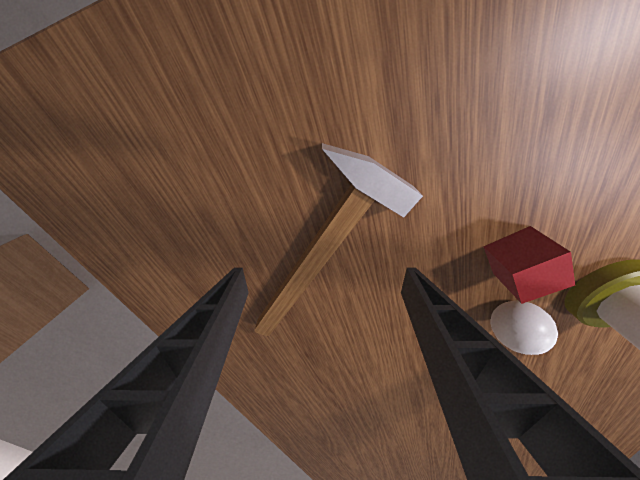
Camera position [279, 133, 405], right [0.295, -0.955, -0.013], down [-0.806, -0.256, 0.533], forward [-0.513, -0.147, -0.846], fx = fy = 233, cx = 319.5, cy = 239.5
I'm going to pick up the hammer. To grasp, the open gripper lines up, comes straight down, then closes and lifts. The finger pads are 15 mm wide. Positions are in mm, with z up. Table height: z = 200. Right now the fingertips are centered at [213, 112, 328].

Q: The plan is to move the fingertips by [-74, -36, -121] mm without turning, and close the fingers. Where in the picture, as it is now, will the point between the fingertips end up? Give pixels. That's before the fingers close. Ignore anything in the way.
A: [334, 260]

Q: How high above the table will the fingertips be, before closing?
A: 7 mm

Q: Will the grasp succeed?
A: No

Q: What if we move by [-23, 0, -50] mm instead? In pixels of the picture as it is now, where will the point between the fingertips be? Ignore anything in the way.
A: [313, 254]

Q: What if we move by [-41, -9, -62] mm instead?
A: [318, 266]

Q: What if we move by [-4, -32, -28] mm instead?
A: [375, 264]

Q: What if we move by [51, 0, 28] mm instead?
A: [393, 203]

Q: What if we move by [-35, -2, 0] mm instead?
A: [307, 330]

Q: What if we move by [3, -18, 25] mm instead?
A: [375, 334]

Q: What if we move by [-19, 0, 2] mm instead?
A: [311, 312]

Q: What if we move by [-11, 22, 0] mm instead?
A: [270, 286]
